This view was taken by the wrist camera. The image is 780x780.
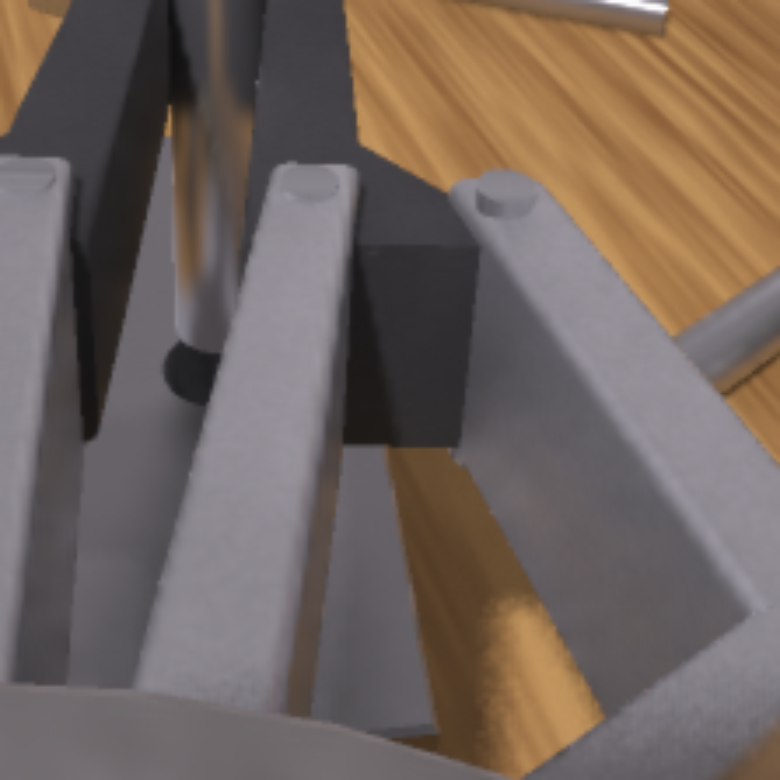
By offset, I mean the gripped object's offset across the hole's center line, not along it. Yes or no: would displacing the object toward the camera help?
No
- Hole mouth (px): (220, 365)
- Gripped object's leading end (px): (220, 322)
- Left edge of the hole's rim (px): (162, 368)
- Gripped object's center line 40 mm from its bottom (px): (220, 42)
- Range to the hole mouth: 18.3 cm
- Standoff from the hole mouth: 8.2 mm
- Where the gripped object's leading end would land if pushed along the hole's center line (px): (221, 372)
